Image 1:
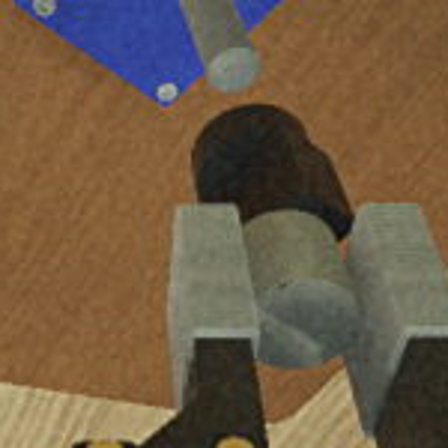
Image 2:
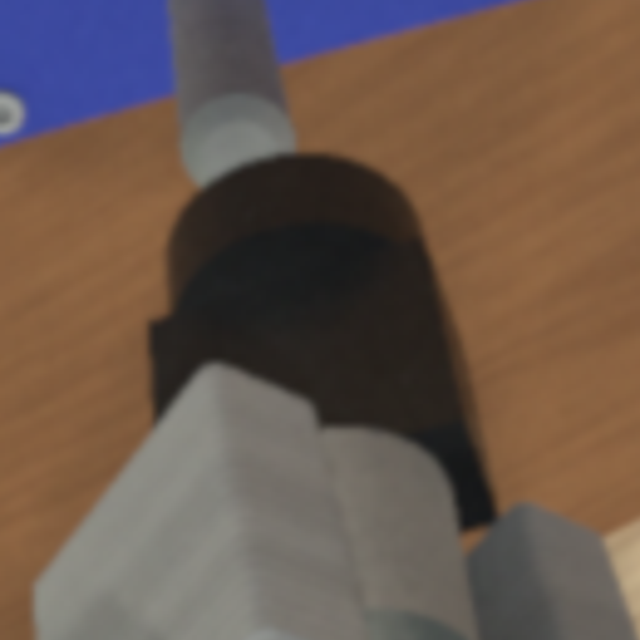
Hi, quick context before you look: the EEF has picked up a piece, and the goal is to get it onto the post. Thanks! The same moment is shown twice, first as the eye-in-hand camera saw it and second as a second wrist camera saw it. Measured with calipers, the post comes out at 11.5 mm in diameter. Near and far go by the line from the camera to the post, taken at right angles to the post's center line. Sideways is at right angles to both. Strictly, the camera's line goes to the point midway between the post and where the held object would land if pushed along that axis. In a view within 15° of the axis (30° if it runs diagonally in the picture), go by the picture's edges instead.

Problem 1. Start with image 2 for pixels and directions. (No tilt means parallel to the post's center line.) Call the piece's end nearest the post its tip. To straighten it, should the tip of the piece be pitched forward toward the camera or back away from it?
The tip should be pitched back away from the camera.
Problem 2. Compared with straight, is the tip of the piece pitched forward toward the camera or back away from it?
The tip is pitched forward toward the camera.
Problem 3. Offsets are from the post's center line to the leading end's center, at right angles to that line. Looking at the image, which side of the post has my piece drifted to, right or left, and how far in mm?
Right, 4 mm
